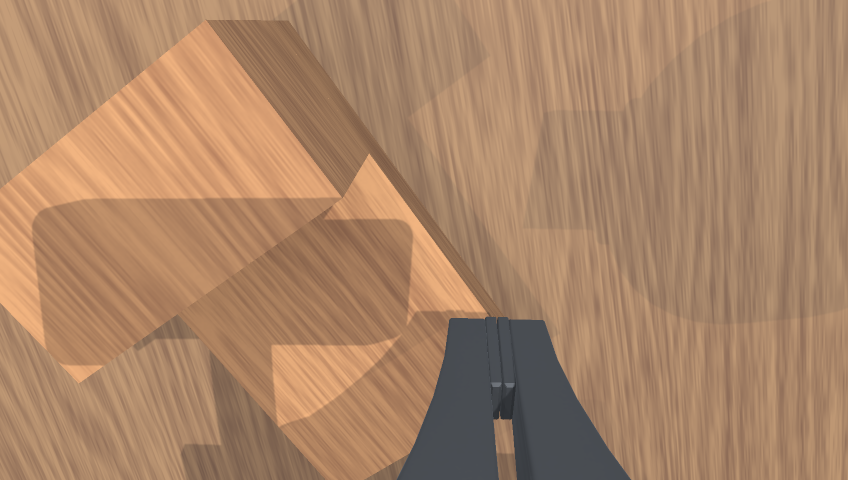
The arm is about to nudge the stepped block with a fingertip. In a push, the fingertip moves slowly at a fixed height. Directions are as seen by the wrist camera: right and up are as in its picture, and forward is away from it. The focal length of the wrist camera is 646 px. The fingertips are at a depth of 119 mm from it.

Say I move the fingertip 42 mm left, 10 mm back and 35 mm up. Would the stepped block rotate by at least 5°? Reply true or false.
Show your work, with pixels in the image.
The push goes from (495, 333) to (250, 135).
In the image, it goes mostly left.
The center of mass is at (262, 242). Projected to the push's height, it's at (231, 279).
The push's line passes above the center of mass.
Pushing left, above the center of mass, turns it counterclockwise.
Answer: true
